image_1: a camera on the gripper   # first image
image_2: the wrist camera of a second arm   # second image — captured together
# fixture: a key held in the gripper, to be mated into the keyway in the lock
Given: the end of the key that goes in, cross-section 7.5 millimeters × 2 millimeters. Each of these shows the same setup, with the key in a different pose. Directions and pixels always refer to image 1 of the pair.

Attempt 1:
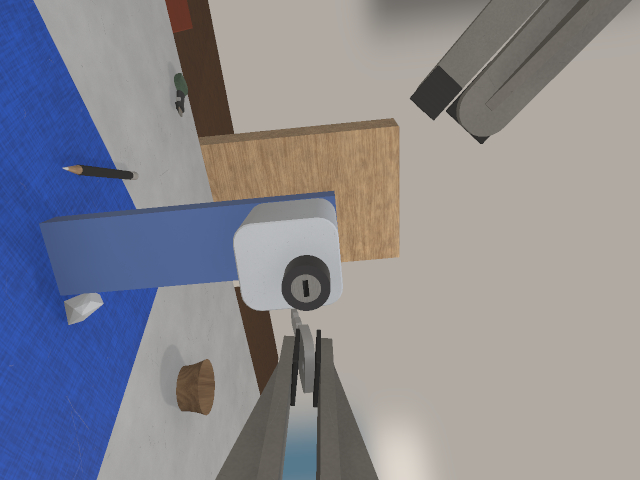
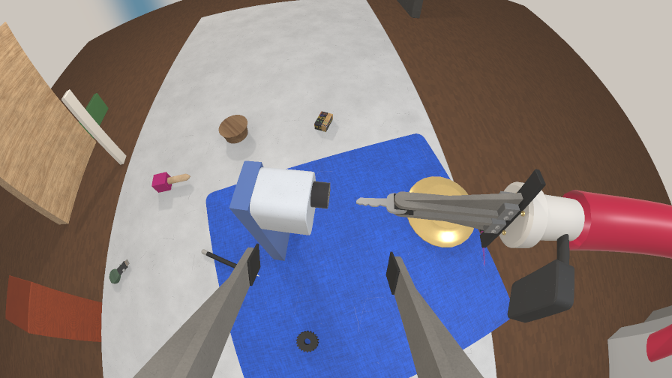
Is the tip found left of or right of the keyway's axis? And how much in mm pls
left, 4.1 mm
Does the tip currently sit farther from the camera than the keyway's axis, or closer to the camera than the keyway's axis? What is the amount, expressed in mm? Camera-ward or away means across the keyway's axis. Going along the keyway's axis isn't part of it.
0.0 mm
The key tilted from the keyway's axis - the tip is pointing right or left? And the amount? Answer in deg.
left, 10°
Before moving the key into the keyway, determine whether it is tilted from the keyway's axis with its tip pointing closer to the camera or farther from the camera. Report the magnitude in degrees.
farther, 3°
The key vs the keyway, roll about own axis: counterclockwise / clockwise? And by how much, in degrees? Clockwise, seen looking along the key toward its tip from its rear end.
clockwise, 6°
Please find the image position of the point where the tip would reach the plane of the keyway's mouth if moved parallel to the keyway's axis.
(296, 287)
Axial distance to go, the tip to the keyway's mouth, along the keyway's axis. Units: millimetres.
23.7 mm

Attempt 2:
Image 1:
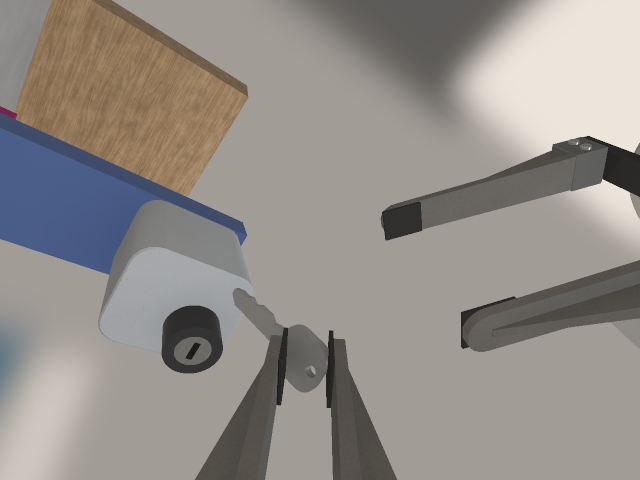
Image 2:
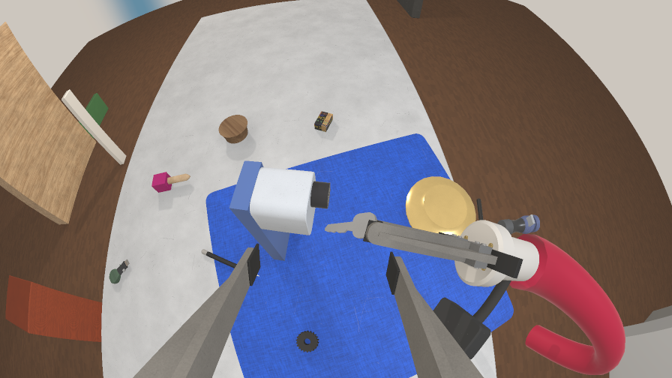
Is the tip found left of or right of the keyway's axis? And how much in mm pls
right, 17.6 mm
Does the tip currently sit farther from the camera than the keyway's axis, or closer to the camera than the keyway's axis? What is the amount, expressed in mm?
closer, 24.9 mm
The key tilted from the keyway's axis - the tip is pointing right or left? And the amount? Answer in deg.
left, 29°
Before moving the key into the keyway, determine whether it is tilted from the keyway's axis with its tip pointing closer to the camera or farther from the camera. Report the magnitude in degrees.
closer, 19°
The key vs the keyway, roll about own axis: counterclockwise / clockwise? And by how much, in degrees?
counterclockwise, 8°
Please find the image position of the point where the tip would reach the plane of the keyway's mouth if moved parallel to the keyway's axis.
(235, 288)
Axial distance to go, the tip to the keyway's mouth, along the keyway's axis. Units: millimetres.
1.3 mm

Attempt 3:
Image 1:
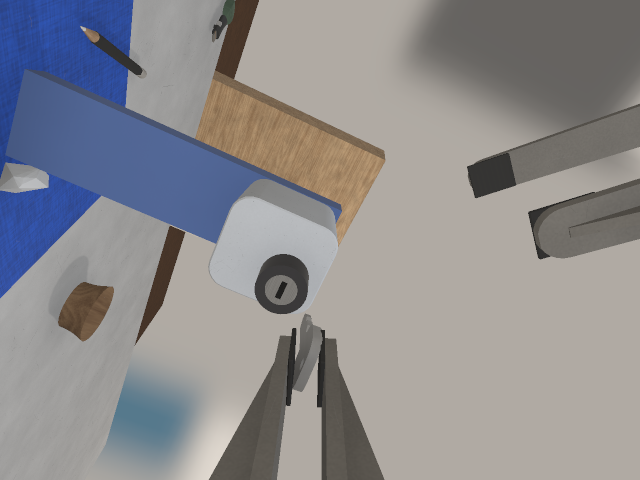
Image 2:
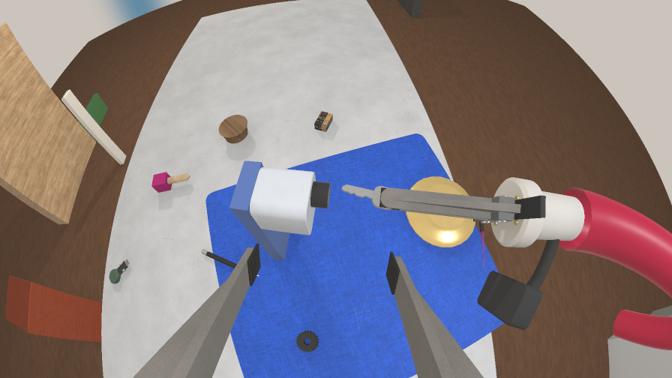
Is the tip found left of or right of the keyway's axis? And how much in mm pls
right, 11.6 mm
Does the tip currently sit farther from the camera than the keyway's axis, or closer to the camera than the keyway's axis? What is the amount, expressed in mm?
farther, 5.0 mm
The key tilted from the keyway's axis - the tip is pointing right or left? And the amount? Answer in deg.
left, 1°
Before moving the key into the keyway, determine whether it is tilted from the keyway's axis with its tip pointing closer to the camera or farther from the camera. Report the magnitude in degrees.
farther, 7°
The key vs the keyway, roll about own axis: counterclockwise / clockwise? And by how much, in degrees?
counterclockwise, 2°
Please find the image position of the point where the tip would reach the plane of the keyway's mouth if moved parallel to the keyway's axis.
(307, 305)
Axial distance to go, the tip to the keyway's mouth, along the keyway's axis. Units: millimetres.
10.4 mm

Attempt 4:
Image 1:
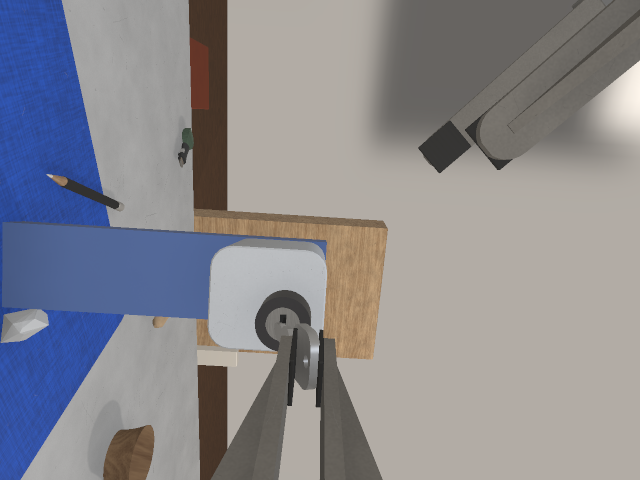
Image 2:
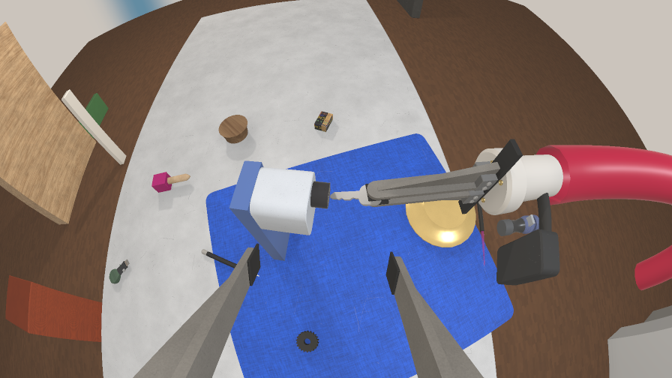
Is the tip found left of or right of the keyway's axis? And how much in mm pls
left, 2.0 mm
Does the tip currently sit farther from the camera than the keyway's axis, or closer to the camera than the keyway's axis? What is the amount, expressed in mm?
farther, 0.9 mm
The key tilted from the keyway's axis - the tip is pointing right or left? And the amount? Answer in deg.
left, 19°
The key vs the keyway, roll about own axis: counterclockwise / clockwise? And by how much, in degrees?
0°
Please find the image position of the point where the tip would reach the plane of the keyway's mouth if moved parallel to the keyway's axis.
(277, 325)
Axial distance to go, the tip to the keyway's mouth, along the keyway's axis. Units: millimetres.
1.4 mm
